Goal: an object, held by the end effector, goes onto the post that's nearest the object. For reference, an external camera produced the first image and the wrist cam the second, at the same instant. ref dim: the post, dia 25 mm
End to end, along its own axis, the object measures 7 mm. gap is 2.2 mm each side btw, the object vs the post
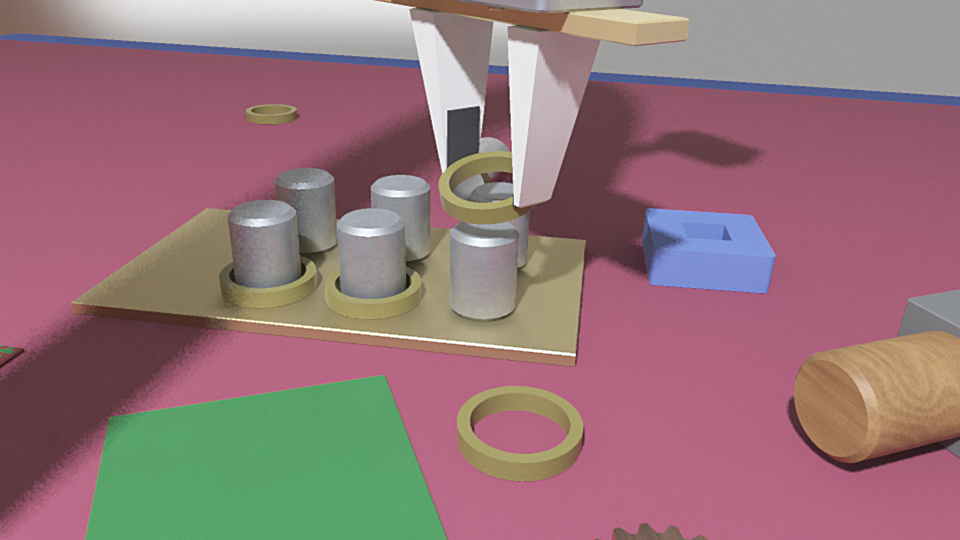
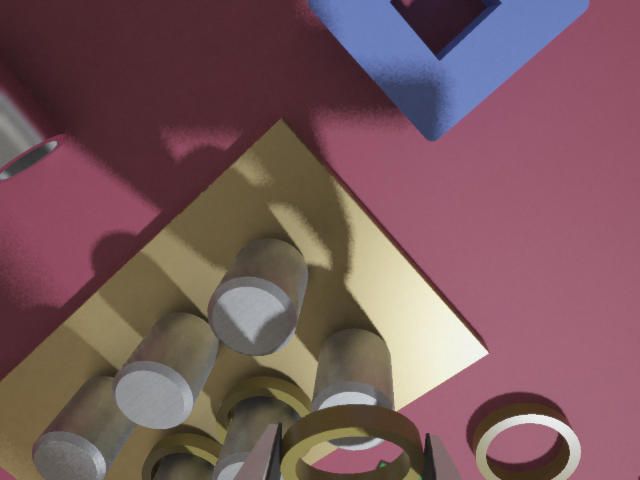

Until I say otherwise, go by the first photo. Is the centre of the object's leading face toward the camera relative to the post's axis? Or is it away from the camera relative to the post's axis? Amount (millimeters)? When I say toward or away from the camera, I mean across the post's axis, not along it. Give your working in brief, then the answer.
The first photo: leading end at (492, 194), post at (484, 227)
The second photo: leading end at (350, 444), post at (352, 421)
Let g be the gap along the axis, d the offset away from the first photo's camera, and s the offset to the right in the first photo
s ≈ 2.2 mm
In the first photo it looks 12.1 mm out along the axis: 0.93 g + 0.37 d = 12.1
In the second photo it looks -0.1 mm across the axis (right is positive): -0.77 d + 0.64 s = -0.1
Solving: g = 12.2 mm, d = 2.0 mm
Final answer: away, 2.0 mm

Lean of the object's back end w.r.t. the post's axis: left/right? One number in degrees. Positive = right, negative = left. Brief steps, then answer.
Leading end at (492, 194)
10 mm back along its center line: (488, 170)
If it were straight, that would be at (492, 167)
The difference has a component of 3.9 px left
At about 2.86 px/mm, that's 3.9 / 2.86 = 1.4 mm
Its back end leans asin(1.4 / 10) = 8° that way, so its leading end points right
Final answer: -8

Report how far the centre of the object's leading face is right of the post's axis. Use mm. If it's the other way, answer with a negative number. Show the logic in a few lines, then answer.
Leading end at (492, 194), post at (484, 227)
Gap along the axis ≈ 12.2 mm
Pushed straight on, it lands at (490, 226)
Its miss has a component of 6.1 px right
Scale that way ≈ 2.76 px/mm
Offset = 6.1 / 2.76 = 2.2 mm
Final answer: 2.2

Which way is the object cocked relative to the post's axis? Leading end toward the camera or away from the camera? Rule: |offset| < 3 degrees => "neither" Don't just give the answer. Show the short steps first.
If it were straight, the object would be seen about 71° from end-on
It's seen about 56° from end-on
Its back end leans 71 - 56 = 15° toward the camera, so its leading end points away from the camera
Final answer: away
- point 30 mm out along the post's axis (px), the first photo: (487, 147)
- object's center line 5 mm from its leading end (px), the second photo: (352, 462)
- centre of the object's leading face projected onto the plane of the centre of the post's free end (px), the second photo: (352, 413)

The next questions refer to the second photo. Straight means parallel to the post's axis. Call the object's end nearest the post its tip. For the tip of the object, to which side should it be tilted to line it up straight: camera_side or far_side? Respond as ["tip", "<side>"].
["tip", "far_side"]
